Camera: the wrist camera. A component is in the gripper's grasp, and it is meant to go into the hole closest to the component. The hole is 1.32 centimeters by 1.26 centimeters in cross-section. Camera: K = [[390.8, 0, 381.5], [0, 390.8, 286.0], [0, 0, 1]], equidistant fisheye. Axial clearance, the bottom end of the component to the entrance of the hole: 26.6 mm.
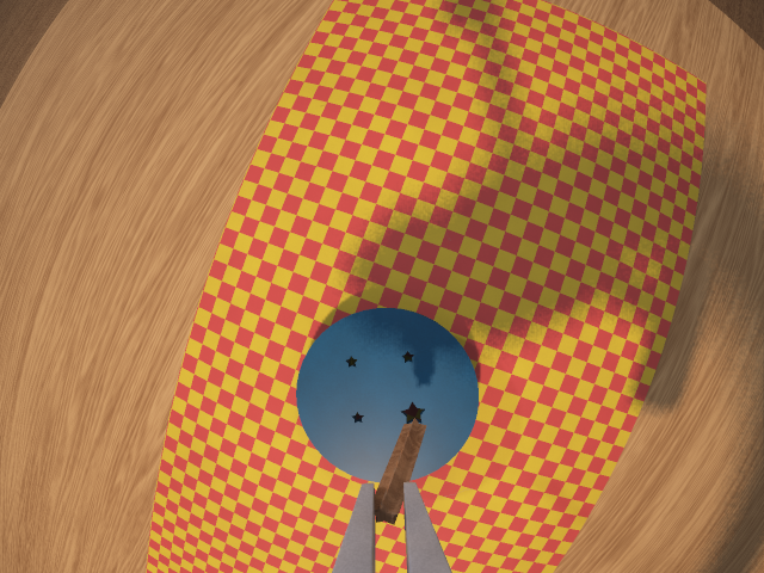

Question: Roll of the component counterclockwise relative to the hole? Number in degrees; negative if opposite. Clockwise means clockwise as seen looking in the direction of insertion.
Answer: -4
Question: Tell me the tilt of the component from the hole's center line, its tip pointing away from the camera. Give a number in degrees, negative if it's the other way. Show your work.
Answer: Tip at (415, 427)
50 mm back along its center line: (389, 499)
If it were straight, that would be at (414, 474)
The difference has a component of 29.5 px away from the camera
At about 2.48 px/mm, that's 29.5 / 2.48 = 11.9 mm
Its rear end leans asin(11.9 / 50) = 14° that way, so its tip points towards the camera
So: -14
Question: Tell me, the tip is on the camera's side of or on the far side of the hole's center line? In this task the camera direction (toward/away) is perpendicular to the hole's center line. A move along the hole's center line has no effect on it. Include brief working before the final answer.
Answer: Tip at (415, 427), hole at (413, 414)
Gap along the axis ≈ 26.6 mm
Pushed straight in, it lands at (416, 410)
Its miss has a component of 3.3 px towards the camera
Scale that way ≈ 1.8 px/mm
Offset = 3.3 / 1.8 = 1.8 mm
So: camera's side
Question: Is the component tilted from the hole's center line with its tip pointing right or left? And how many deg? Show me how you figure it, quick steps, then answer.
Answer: Tip at (415, 427)
50 mm back along its center line: (389, 499)
If it were straight, that would be at (414, 474)
The difference has a component of 23.3 px left
At about 2.93 px/mm, that's 23.3 / 2.93 = 8.0 mm
Its rear end leans asin(8.0 / 50) = 9° that way, so its tip points right
So: right, 9°
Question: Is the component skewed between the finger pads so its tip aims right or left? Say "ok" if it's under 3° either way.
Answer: right
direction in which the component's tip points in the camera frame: [0.25, -0.21, 0.95]
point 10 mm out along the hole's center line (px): (413, 419)
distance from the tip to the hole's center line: 2.3 mm
